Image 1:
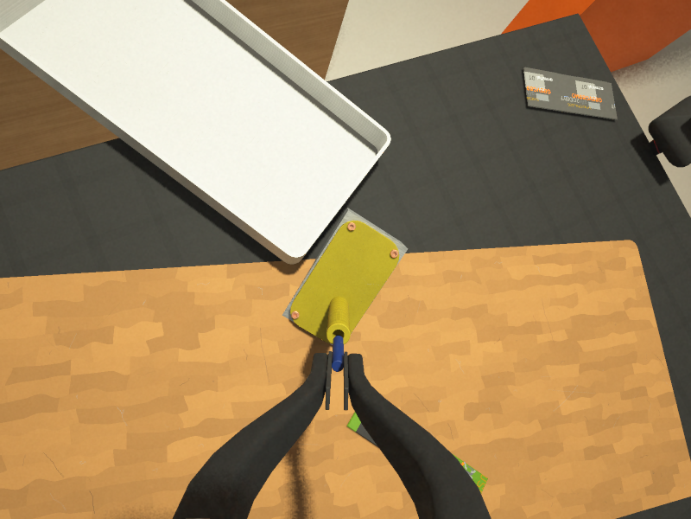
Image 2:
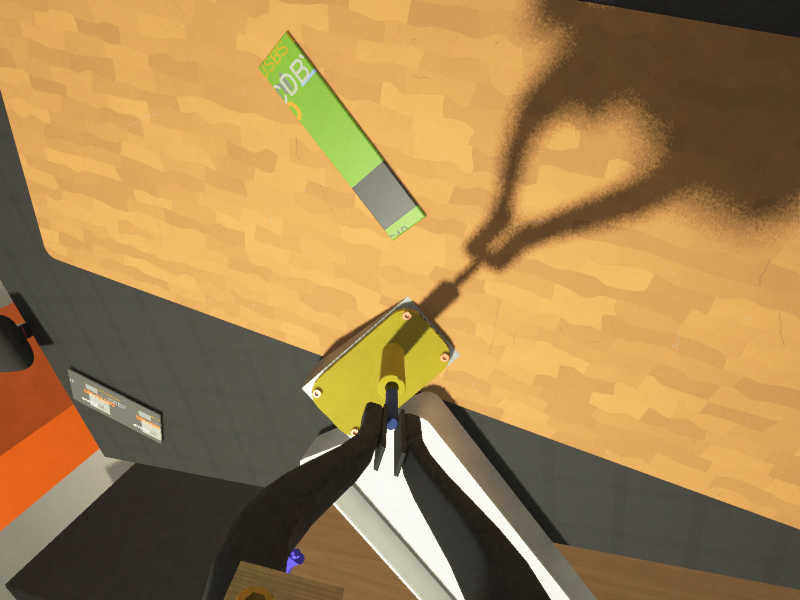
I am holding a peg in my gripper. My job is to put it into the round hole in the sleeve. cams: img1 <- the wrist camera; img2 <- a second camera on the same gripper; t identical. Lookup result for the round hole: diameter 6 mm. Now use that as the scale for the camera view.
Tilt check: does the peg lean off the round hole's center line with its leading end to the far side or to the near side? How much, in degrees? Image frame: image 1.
0 degrees
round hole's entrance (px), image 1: [338, 335]
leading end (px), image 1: [338, 340]
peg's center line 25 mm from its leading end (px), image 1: [337, 363]
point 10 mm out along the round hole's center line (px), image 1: [338, 343]
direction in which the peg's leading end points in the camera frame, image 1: [-0.01, -0.19, 0.98]
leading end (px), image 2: [391, 393]
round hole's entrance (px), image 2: [391, 387]
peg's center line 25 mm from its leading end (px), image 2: [391, 420]
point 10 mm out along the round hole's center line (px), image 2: [391, 397]
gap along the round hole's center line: 6.7 mm
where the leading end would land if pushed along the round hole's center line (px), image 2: [391, 387]
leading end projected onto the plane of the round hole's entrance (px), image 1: [338, 335]

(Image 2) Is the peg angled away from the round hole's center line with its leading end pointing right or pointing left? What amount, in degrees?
0 degrees

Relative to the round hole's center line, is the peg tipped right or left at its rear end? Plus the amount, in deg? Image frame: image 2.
0 degrees
